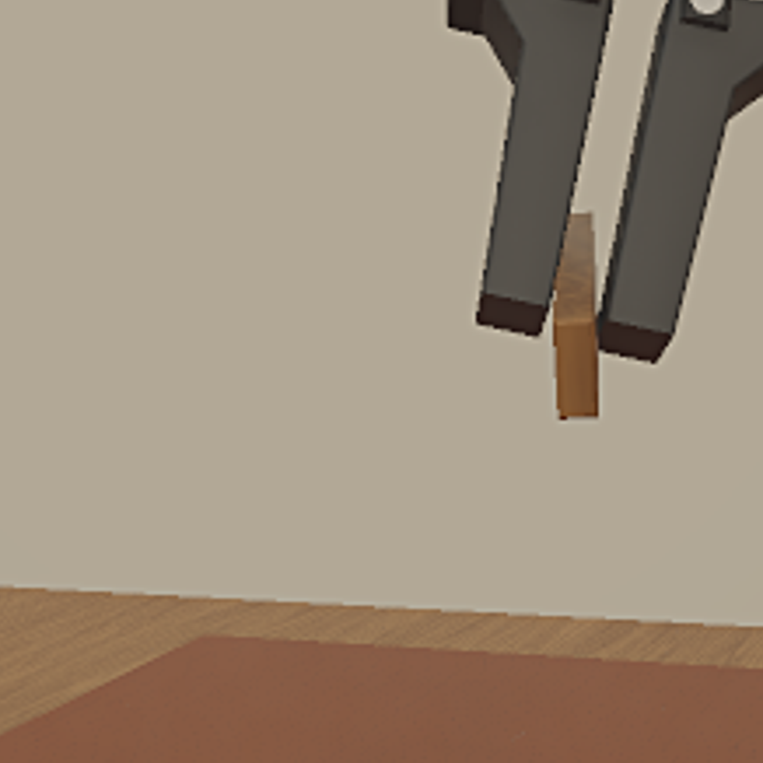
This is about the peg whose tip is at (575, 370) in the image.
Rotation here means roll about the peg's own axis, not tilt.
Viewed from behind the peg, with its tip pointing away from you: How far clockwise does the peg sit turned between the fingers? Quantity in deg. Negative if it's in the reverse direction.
15
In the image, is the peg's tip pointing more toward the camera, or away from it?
Toward
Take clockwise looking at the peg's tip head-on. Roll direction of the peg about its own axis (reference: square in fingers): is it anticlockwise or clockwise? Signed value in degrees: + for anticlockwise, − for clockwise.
15
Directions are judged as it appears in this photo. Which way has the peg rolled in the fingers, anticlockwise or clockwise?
Anticlockwise
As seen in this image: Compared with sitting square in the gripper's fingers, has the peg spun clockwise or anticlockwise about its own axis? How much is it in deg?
Anticlockwise, 15°
